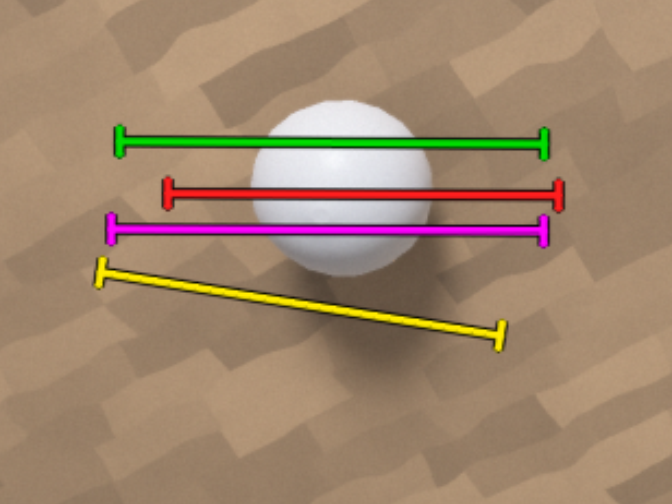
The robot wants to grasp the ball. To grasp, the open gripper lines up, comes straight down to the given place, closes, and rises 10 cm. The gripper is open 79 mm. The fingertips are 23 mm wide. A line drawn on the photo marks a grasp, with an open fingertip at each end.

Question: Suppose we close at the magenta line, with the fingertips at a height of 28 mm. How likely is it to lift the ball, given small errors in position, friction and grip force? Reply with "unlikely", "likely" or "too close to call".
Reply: unlikely
